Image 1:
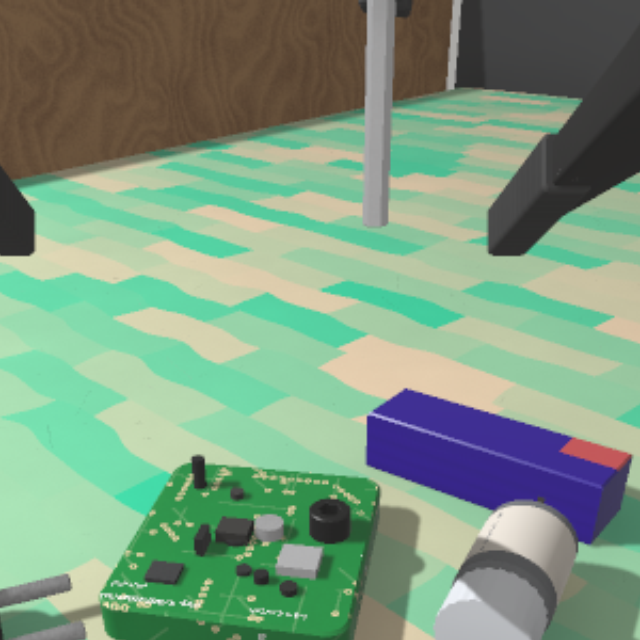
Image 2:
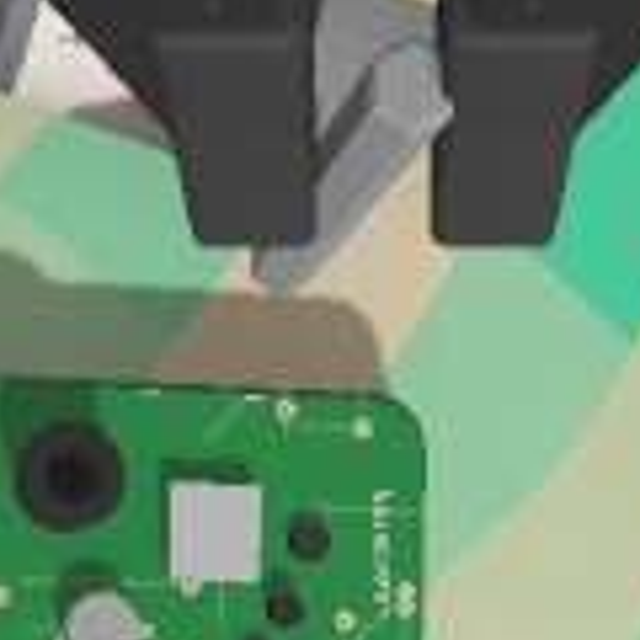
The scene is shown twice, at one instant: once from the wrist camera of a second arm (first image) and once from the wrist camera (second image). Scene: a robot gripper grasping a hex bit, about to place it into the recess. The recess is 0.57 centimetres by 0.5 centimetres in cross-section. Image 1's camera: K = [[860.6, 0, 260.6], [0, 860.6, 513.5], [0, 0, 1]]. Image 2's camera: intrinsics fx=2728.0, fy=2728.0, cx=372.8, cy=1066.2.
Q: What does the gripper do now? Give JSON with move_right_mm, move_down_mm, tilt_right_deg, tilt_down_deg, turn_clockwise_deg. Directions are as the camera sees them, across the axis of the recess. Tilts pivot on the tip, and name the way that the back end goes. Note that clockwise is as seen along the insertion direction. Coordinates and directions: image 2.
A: {"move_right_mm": -5.3, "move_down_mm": 9.2, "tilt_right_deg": 6, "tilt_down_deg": -1, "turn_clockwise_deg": 0}
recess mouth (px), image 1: x=329, y=508
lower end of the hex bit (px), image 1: x=375, y=225
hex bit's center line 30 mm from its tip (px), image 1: x=380, y=52
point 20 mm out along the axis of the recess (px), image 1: x=330, y=438
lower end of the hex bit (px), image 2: x=279, y=264
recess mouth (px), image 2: x=73, y=474
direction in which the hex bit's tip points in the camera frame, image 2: [-0.14, -0.14, 0.98]
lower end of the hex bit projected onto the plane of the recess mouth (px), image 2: x=125, y=381
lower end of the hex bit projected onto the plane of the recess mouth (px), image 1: x=364, y=524
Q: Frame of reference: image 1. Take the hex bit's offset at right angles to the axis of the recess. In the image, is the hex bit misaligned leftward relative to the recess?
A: No
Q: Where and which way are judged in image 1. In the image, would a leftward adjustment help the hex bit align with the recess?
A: Yes
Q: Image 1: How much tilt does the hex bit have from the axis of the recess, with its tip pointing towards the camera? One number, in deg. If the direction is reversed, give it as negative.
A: 6
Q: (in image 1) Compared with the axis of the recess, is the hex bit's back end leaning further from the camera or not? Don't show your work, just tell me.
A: yes
